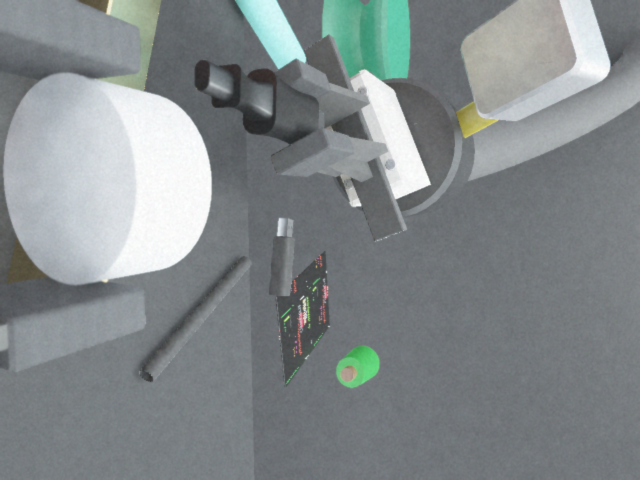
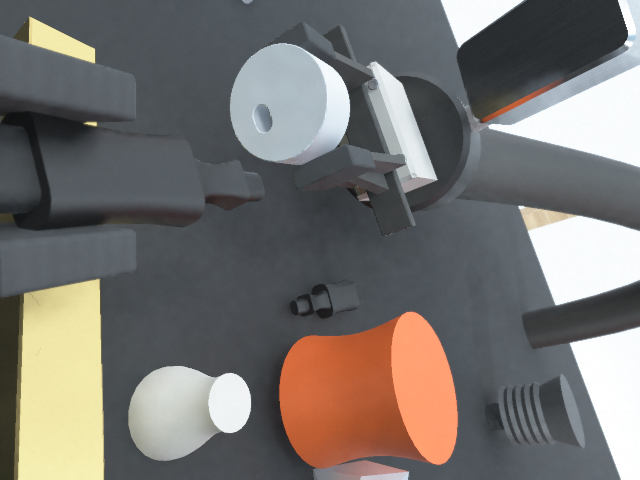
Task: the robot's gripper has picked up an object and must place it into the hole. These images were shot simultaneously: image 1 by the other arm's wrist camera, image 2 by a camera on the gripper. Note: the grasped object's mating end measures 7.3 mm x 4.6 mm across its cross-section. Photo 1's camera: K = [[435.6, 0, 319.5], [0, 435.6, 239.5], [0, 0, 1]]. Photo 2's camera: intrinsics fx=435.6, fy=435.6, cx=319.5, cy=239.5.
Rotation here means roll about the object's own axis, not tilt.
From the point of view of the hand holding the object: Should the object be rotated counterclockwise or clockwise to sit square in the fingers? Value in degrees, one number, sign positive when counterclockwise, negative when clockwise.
-24
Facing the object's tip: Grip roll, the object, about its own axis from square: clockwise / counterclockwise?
Clockwise
